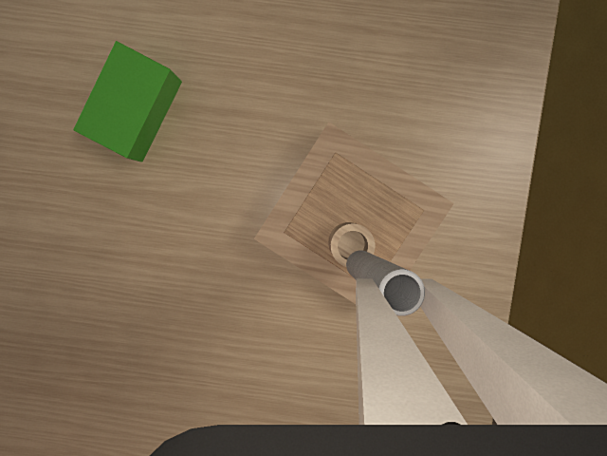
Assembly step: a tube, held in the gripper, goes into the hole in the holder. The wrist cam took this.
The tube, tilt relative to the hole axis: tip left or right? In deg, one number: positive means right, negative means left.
-2

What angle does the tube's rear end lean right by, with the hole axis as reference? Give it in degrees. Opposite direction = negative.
2

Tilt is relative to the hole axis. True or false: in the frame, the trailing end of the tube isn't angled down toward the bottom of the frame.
True

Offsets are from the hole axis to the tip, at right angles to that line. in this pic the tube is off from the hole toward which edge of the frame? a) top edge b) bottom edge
b

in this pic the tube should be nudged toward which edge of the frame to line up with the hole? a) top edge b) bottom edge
a

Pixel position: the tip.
x=360, y=264

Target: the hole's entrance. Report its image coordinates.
x=352, y=246

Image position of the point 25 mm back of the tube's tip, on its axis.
x=367, y=269

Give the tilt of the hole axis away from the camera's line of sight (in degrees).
9°

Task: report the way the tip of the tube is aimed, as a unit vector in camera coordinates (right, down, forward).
[-0.02, -0.02, 1.00]

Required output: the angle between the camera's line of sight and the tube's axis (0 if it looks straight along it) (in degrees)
12°

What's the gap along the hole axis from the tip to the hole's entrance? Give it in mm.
Can't tell exactly from nearly end-on: roughly 0 to 12 mm. A look from the side would help.

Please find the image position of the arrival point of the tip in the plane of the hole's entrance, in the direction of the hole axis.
x=360, y=264

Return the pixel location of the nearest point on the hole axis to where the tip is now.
x=353, y=246

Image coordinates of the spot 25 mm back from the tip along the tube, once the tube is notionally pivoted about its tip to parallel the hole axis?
x=366, y=270
